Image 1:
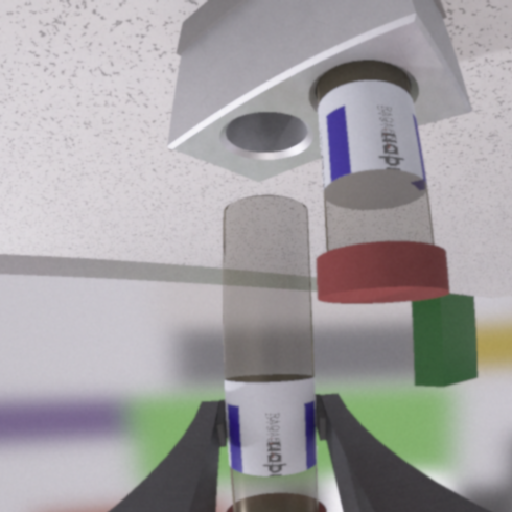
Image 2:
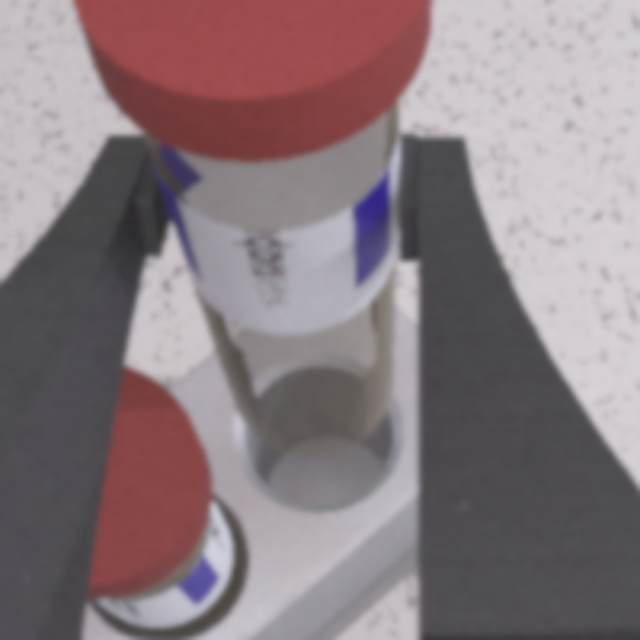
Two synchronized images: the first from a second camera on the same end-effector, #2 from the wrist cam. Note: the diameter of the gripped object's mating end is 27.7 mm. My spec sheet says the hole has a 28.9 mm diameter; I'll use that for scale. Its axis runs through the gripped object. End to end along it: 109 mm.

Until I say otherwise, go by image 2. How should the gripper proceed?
It's lined up and straight, so guide it straight in.
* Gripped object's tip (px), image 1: [265, 209]
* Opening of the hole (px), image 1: [266, 138]
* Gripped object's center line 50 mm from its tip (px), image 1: [269, 365]
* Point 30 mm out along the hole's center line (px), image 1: [266, 216]
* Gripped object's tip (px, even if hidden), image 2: [312, 381]
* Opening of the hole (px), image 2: [318, 431]
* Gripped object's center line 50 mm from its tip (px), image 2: [291, 249]
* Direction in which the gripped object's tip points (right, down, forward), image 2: [-0.03, 0.59, 0.80]
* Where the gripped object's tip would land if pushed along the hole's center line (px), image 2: [320, 431]
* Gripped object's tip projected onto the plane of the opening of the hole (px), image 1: [265, 138]
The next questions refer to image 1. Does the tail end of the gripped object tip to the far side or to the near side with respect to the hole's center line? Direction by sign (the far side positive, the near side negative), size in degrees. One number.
0
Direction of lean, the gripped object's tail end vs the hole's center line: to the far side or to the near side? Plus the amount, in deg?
0°
